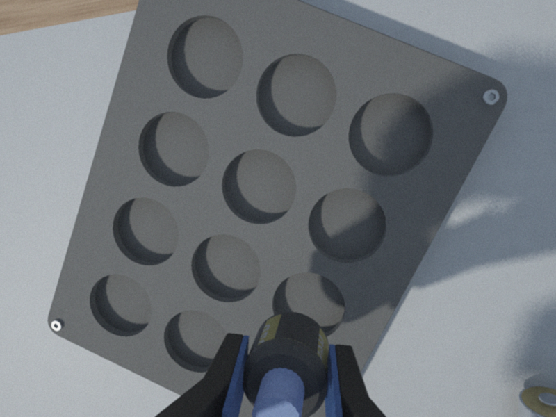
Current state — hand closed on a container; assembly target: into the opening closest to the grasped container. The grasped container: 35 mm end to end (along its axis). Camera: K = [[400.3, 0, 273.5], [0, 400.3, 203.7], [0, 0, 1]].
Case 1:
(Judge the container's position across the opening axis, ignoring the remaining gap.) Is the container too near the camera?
No

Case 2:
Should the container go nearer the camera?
Yes

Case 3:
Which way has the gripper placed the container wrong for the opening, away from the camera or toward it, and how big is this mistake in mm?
Away from the camera, 4 mm.

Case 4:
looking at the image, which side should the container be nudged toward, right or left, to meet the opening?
right

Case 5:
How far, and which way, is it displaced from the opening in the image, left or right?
3 mm left

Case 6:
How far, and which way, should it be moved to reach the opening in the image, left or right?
3 mm right
